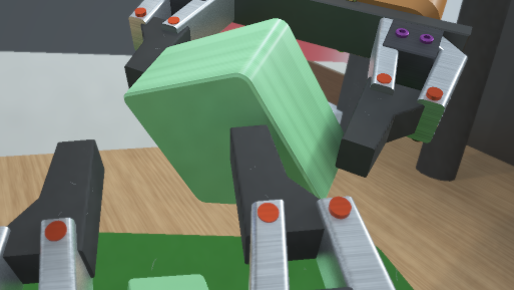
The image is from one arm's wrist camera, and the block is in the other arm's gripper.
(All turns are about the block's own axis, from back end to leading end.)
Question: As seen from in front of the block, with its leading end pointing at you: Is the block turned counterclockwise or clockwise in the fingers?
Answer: Counterclockwise
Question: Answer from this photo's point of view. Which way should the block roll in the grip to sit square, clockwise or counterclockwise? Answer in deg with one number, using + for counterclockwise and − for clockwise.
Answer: -31
